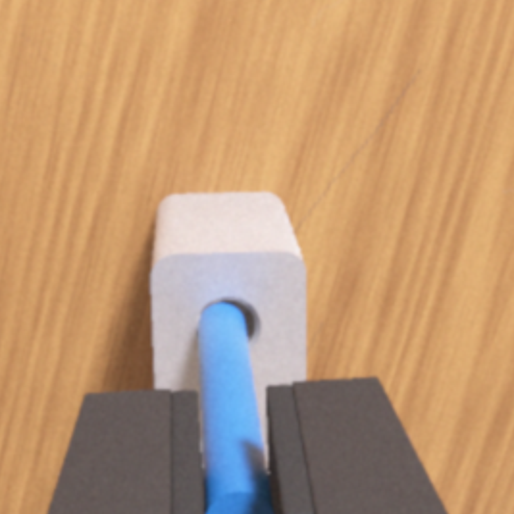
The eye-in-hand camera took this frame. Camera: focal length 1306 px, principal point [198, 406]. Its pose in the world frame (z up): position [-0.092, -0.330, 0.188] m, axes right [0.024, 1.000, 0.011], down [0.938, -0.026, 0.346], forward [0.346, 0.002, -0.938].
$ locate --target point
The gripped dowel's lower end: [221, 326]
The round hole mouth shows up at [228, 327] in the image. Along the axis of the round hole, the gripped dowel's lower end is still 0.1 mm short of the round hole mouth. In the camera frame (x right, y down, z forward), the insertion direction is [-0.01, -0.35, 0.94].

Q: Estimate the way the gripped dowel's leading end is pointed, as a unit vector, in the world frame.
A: [0.00, 0.00, -1.00]
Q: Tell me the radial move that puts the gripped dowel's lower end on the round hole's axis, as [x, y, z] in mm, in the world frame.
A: [0.3, 0.9, 0.0]
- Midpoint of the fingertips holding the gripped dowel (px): [234, 458]
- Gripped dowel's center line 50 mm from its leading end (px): [237, 495]
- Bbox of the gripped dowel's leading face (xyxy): [197, 303, 244, 348]
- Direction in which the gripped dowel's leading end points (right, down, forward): [-0.01, -0.35, 0.94]
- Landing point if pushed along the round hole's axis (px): [221, 325]
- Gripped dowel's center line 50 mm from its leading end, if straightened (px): [237, 495]
